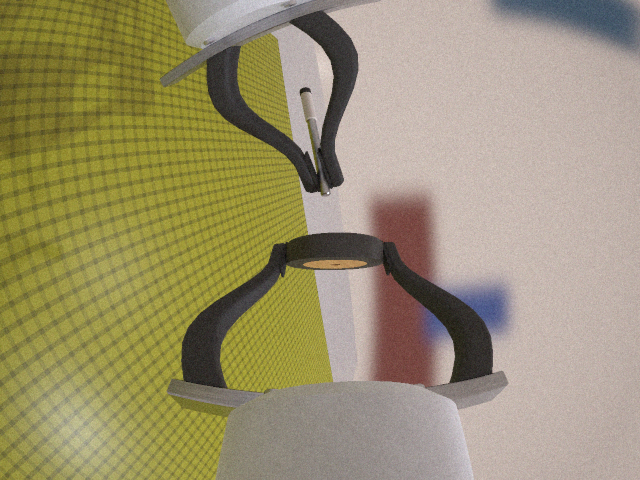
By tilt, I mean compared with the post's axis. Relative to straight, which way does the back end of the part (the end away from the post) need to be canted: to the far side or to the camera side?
Far side

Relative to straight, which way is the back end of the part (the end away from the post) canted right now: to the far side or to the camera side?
Camera side

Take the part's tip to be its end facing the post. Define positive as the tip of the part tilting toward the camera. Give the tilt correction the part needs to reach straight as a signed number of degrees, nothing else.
5.2

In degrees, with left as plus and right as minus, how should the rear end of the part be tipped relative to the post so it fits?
-8.9°

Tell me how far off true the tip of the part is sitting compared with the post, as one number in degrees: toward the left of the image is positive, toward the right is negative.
-8.9°

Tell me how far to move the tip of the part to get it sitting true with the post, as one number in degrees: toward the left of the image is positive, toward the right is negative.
8.9°

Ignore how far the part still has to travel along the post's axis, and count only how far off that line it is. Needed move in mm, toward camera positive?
3.8 mm
